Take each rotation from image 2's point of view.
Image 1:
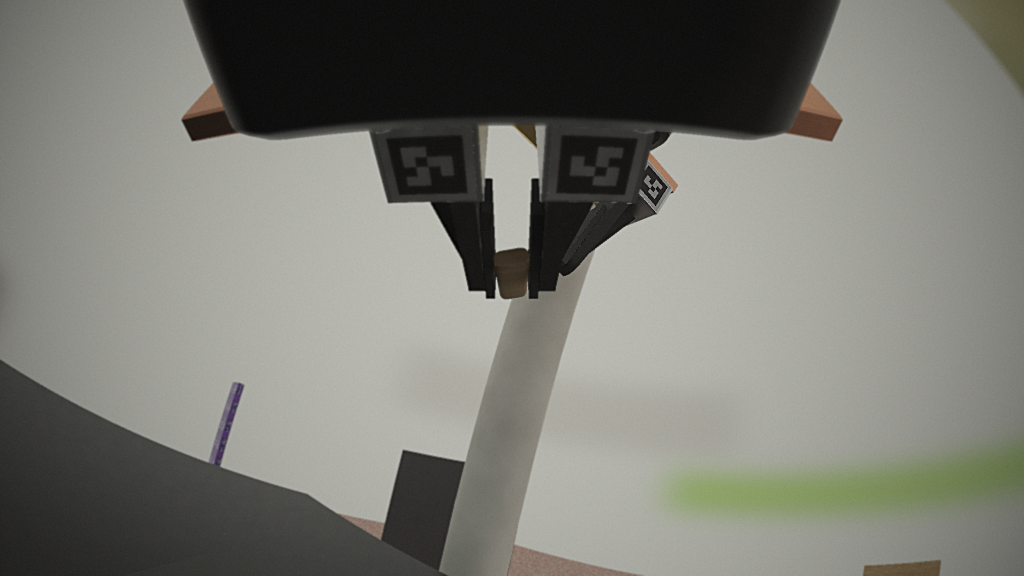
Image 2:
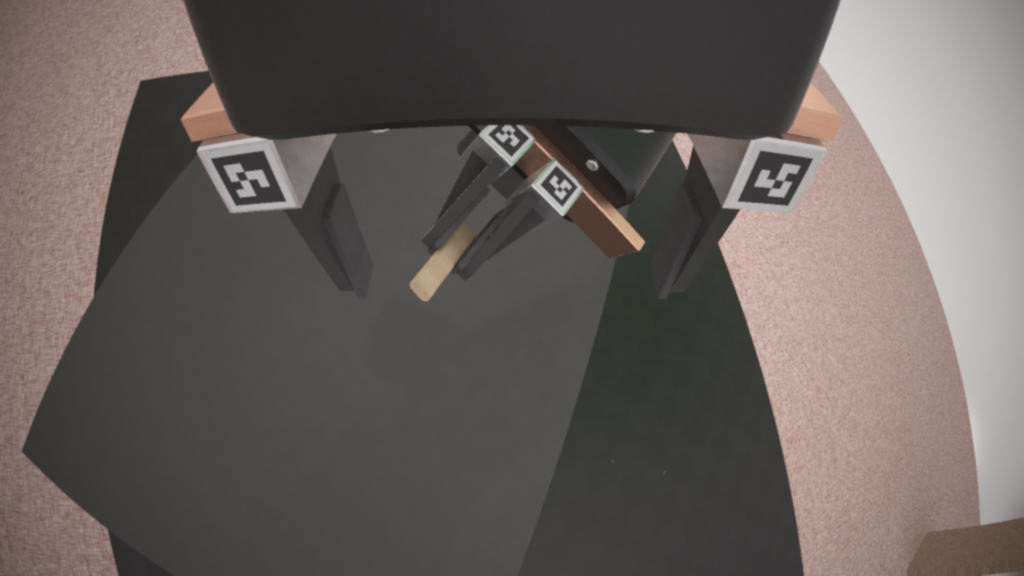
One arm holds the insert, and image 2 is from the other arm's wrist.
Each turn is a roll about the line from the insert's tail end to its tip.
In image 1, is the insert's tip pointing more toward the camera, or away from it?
Away
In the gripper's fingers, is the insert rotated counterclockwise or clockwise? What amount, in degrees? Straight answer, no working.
10° clockwise
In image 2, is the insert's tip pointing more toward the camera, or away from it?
Toward
